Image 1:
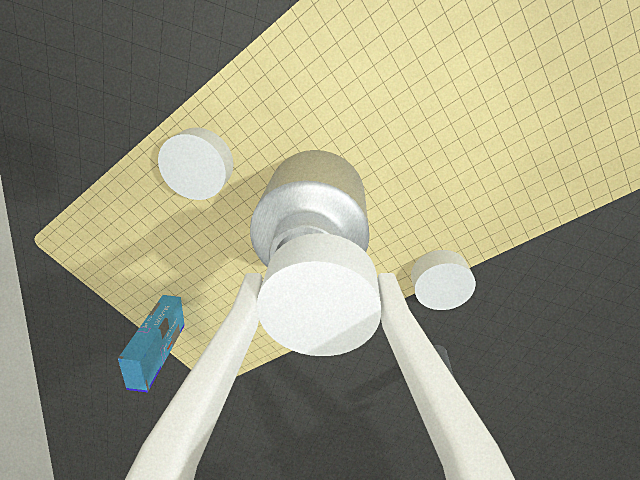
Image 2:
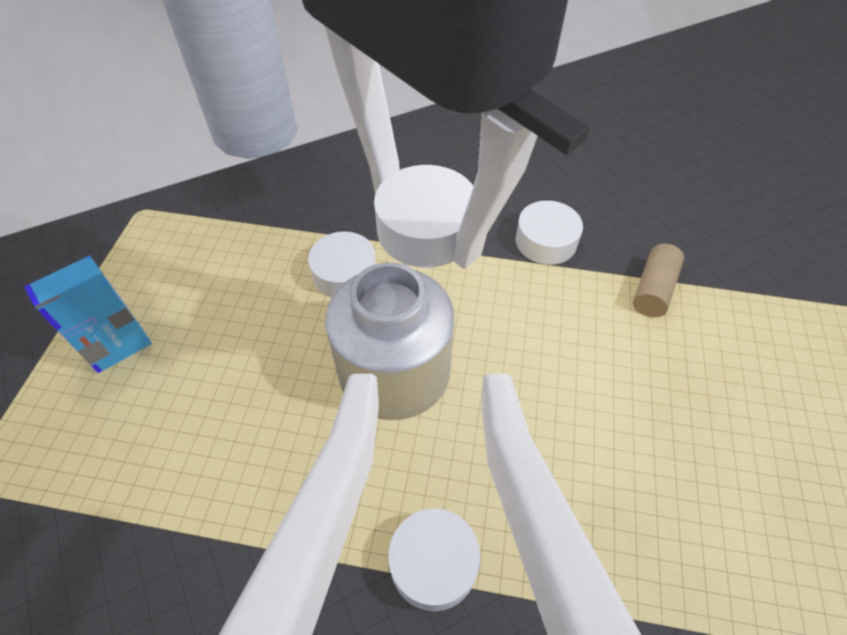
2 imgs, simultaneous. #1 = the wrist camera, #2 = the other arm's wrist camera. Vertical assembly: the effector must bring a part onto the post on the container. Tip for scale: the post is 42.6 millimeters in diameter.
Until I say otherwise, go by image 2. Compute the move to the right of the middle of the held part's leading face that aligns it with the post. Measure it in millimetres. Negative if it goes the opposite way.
-21
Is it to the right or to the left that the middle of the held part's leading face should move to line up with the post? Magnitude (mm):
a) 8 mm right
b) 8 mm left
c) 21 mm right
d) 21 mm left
d
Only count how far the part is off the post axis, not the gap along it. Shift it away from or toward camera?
Toward
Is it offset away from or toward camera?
Away
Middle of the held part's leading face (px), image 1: (321, 280)
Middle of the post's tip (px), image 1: (305, 258)
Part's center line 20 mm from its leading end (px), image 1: (318, 312)
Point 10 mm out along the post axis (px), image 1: (303, 268)
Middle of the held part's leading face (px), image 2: (426, 230)
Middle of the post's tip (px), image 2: (387, 290)
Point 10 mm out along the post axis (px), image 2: (386, 279)
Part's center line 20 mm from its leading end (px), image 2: (426, 200)
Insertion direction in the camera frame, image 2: [-0.01, 0.57, 0.82]
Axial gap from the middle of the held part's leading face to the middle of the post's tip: 44 mm
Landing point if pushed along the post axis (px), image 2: (426, 285)
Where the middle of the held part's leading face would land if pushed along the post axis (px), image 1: (326, 232)
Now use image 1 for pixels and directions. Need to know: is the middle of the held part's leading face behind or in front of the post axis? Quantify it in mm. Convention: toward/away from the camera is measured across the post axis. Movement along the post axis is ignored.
In front, 19 mm
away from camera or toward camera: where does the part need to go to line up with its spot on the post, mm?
away from camera, 19 mm
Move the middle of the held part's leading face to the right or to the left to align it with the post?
Left
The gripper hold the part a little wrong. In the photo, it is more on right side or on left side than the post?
Right side
